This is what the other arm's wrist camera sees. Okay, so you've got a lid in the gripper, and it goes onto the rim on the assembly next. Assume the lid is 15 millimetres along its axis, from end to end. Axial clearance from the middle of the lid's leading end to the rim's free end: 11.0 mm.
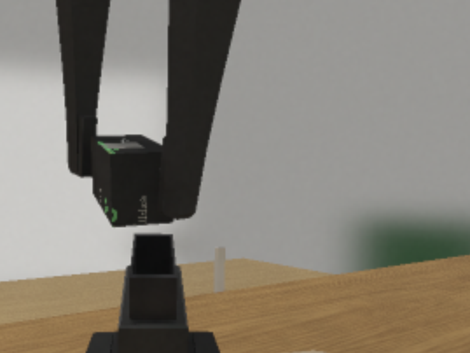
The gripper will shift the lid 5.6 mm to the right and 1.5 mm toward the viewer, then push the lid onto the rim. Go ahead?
Not yet. Tilt the lid's back end 2° toward the viewer, pivoting on its leading end. Roll it 15° clockwise, as seen from its back end. Then make that move, and guide it straight on.

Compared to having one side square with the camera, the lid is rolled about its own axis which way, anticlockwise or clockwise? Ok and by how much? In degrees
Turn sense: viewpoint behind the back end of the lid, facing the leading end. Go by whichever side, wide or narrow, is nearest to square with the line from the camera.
anticlockwise, 12°

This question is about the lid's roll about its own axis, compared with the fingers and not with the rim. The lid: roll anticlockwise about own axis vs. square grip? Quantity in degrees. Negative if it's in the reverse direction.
-22
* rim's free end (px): (153, 253)
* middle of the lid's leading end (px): (129, 207)
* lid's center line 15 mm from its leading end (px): (128, 143)
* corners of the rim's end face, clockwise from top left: (133, 233), (172, 233), (177, 277), (129, 277)
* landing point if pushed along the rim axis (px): (129, 251)
